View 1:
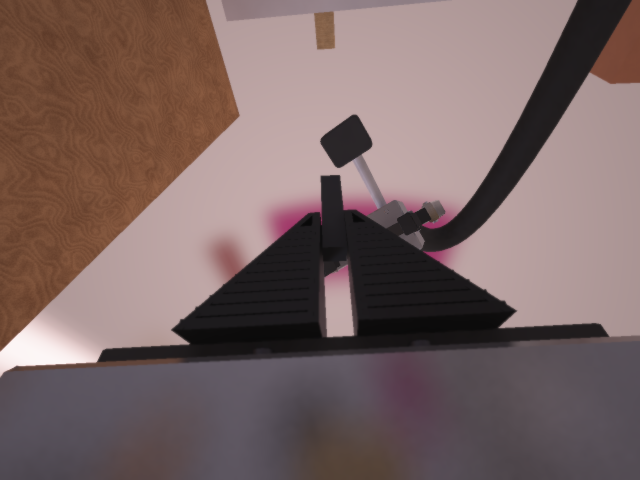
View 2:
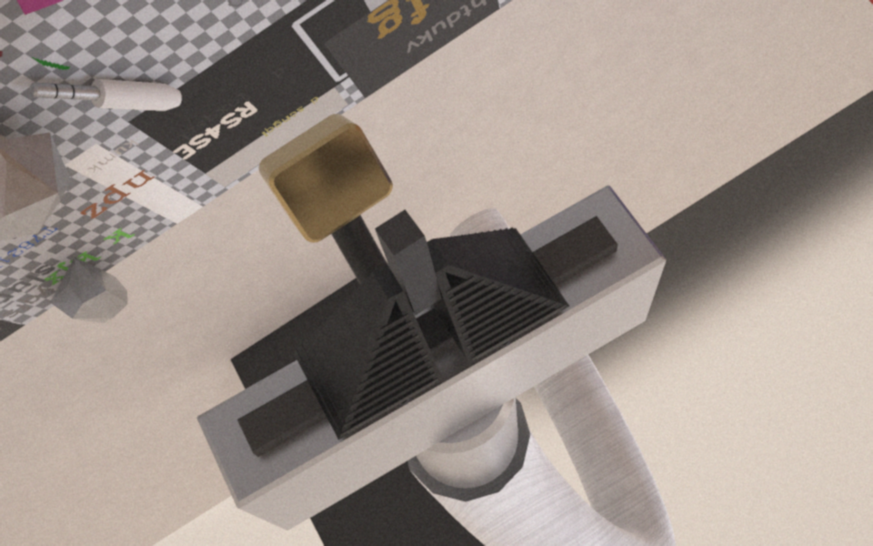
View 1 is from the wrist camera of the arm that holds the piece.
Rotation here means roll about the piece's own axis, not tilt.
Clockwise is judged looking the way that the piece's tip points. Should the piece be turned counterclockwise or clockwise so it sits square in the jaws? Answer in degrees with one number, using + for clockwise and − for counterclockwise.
-4

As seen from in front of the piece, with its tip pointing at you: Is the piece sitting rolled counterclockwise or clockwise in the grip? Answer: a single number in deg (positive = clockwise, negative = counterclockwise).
-4

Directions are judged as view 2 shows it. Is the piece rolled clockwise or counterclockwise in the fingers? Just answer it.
Counterclockwise

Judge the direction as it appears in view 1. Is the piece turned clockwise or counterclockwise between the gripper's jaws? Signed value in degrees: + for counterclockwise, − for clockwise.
-4
